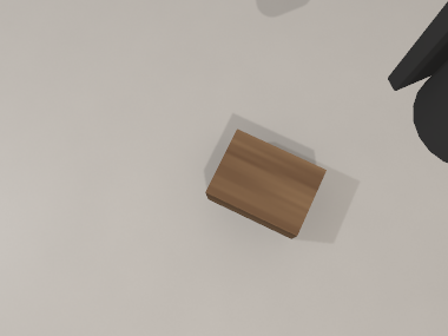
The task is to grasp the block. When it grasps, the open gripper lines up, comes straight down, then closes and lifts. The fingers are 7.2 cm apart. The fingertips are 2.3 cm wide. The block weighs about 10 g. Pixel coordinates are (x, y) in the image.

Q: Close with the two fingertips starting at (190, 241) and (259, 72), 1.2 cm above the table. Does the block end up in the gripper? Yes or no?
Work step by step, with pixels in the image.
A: Way in: clear.
The fingers overlap it by 0.5 cm from their tips.
Width at the pads: 2.8 cm
Once gripped, the pads press on it head-on.
Weight: about 10 g
Center of mass: (264, 185), 1.4 cm horizontally from the middle of where it's gripped
The pads can hold that.
Answer: Yes
